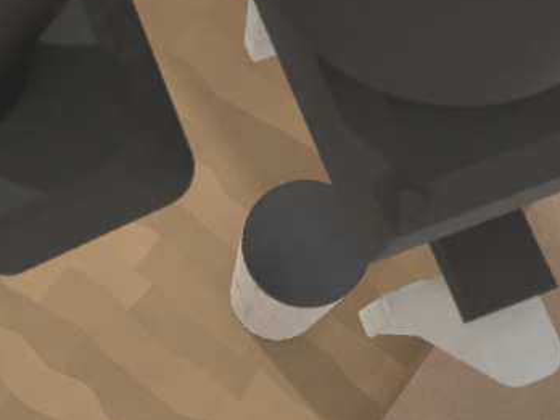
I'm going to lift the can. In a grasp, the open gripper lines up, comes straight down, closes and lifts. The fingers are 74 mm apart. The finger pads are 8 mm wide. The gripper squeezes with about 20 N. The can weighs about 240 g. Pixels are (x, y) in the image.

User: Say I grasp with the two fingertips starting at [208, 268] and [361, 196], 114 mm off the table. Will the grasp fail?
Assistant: No.
